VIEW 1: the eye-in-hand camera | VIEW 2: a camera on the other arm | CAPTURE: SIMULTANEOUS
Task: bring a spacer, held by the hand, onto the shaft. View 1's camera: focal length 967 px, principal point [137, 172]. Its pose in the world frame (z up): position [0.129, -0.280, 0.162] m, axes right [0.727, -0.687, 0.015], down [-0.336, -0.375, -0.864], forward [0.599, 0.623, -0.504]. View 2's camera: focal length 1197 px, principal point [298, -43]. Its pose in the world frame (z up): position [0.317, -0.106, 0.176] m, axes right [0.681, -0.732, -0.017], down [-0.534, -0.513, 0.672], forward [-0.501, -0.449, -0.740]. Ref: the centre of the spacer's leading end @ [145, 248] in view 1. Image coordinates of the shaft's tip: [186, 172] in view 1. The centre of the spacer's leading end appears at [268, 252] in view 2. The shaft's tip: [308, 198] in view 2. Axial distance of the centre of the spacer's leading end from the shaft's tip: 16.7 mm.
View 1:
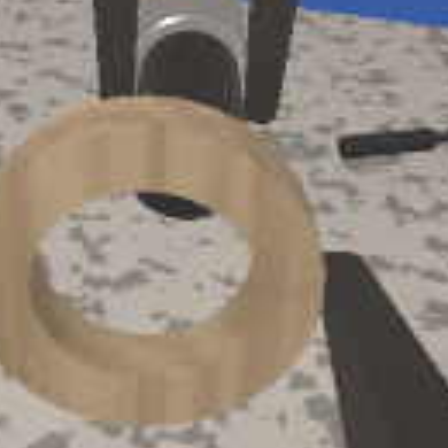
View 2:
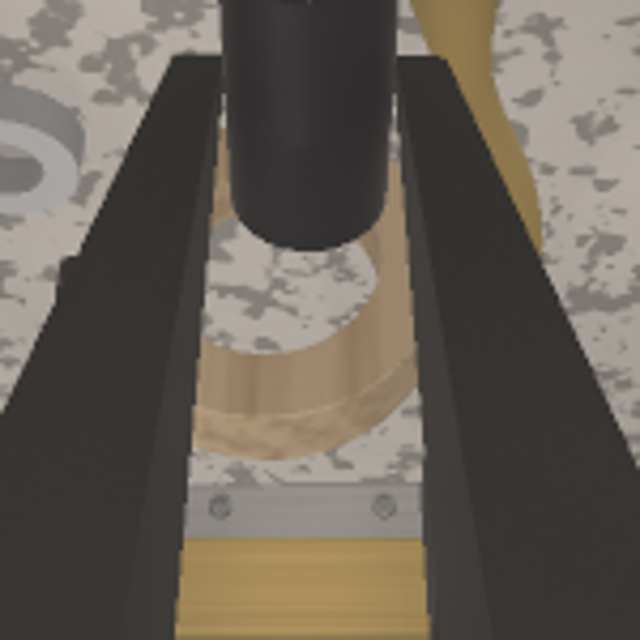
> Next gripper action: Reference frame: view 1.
Shift the spacer 5.3 mm to the right and 4.4 mm toward the viewer. Then guide it straight on.
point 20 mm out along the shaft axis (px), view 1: [184, 236]
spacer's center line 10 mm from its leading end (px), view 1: [143, 288]
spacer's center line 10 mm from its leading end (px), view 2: [272, 294]
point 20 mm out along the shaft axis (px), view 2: [308, 294]
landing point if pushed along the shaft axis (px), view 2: [266, 171]
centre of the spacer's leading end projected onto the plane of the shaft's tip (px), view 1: [151, 194]
